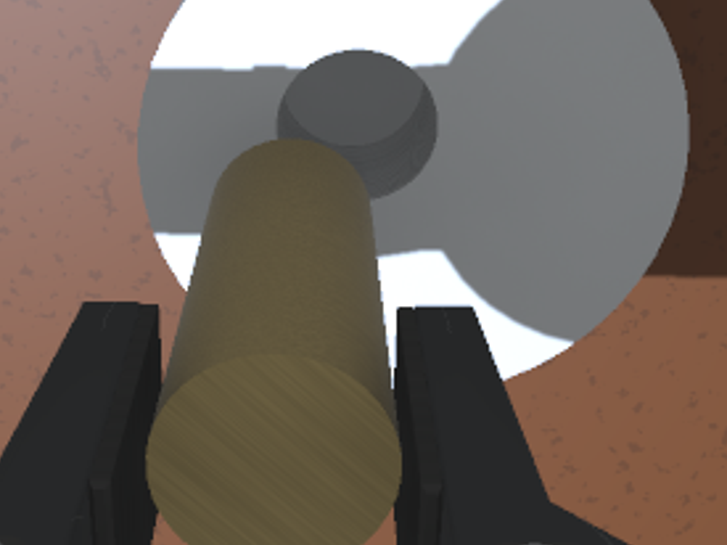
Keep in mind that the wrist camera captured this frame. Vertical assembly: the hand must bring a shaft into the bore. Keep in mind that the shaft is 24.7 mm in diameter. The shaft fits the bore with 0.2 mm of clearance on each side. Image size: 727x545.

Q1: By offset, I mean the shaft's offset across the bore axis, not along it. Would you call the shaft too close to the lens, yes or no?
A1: No
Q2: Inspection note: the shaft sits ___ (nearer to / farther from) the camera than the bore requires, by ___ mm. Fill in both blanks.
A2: Farther from, 11.9 mm
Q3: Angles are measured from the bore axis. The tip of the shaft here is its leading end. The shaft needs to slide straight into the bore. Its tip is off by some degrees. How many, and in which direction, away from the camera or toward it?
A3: 2.4 degrees, away from the camera.
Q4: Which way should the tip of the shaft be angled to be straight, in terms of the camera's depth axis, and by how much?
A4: Toward the camera, 2.4°
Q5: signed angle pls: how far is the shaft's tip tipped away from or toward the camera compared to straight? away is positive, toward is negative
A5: +2.4°
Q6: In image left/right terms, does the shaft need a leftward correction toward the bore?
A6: No
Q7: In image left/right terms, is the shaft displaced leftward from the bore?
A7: Yes
